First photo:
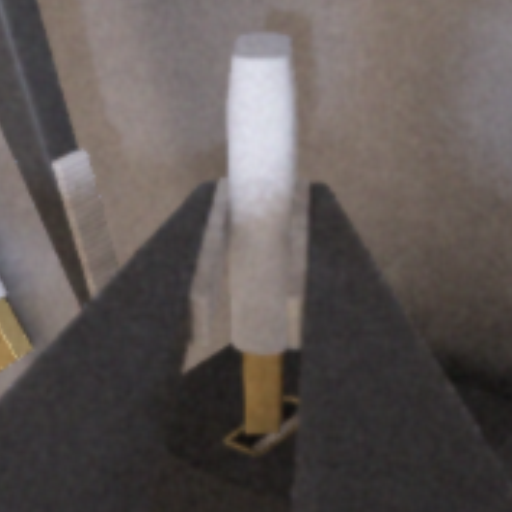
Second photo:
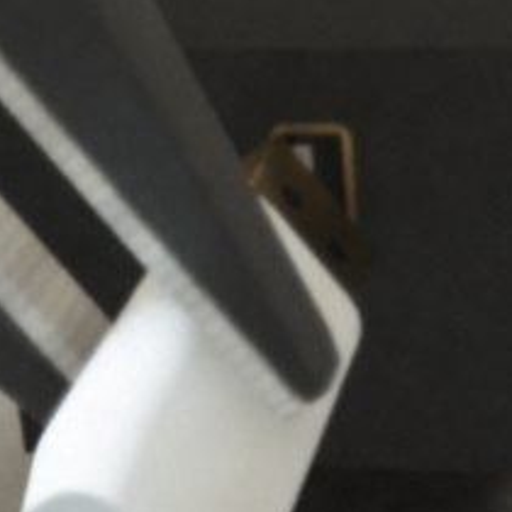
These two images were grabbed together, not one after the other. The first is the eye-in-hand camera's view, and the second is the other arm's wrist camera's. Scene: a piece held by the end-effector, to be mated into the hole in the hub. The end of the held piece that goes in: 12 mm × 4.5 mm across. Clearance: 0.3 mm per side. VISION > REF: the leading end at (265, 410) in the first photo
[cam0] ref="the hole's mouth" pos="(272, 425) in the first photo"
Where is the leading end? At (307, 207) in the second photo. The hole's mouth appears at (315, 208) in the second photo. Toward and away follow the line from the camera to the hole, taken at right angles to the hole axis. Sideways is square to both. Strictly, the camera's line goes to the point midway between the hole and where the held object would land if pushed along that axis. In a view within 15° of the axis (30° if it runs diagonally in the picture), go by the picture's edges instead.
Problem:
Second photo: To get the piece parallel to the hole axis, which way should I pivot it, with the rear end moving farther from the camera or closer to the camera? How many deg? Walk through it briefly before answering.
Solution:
If it were straight, the piece would be seen about 26° from end-on
It's seen about 28° from end-on
Its rear end leans 28 - 26 = 2° farther from the camera, so its leading end points closer to the camera
=> closer, 2°
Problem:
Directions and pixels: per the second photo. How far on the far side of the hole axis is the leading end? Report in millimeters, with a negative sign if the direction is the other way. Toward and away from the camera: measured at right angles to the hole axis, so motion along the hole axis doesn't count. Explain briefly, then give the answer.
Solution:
The second photo: leading end at (307, 207), hole at (315, 208)
The first photo: leading end at (265, 410), hole at (272, 425)
Let g be the gap along the axis, d the offset away from the second photo's camera, and s the offset to the right in the second photo
s ≈ -0.6 mm
In the second photo it looks 0.2 mm out along the axis: 0.43 g + 0.9 d = 0.2
In the first photo it looks 2.0 mm out along the axis: 0.84 g + 0.2 d + 0.5 s = 2.0
Solving: g = 3.0 mm, d = -1.2 mm
=> -1.2
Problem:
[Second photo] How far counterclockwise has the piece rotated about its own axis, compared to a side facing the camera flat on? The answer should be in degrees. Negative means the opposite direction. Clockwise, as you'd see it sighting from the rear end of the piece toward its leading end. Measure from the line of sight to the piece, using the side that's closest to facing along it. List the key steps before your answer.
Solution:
Across its leading end, its midline runs from (257, 147) to (356, 266)
Square to the camera, that would run from (237, 171) to (378, 242)
So it's rolled about 26° clockwise
=> -26
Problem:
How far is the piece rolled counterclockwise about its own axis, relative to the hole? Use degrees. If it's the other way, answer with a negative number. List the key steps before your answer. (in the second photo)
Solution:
Across its leading end, its midline runs from (257, 147) to (356, 266)
Matched to the hole, that would run from (301, 133) to (313, 277)
So it's rolled about 35° counterclockwise
=> 35
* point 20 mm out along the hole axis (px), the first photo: (267, 288)
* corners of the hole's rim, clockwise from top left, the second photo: (277, 132), (342, 132), (352, 282), (289, 280)
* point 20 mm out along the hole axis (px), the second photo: (258, 321)
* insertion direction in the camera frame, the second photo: [0.20, -0.42, 0.89]
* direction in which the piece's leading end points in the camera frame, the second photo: [0.21, -0.44, 0.87]
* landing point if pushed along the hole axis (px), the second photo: (315, 192)
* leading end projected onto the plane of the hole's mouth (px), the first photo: (266, 429)
